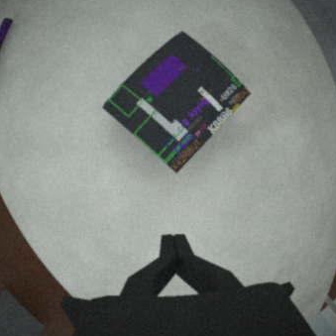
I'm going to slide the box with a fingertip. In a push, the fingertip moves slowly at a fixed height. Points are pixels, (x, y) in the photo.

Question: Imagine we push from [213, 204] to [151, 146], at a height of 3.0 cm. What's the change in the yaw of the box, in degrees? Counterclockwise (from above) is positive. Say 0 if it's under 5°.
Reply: -26
